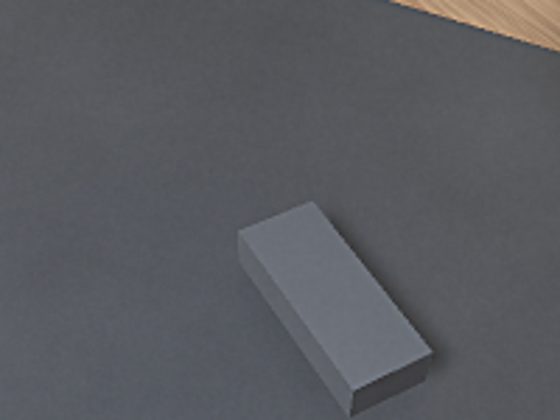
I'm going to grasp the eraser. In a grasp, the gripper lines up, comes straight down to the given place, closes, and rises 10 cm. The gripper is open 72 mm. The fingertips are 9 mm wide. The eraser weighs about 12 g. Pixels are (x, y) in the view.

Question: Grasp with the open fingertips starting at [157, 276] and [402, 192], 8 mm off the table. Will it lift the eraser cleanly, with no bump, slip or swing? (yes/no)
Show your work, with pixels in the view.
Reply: Way in: clear.
The fingers overlap it by 4 mm from their tips.
Width at the pads: 22 mm
Once gripped, the pads press on it head-on.
Weight: about 12 g
Center of mass: [330, 304], 25 mm horizontally from the middle of where it's gripped
The pads can hold that.
Answer: yes
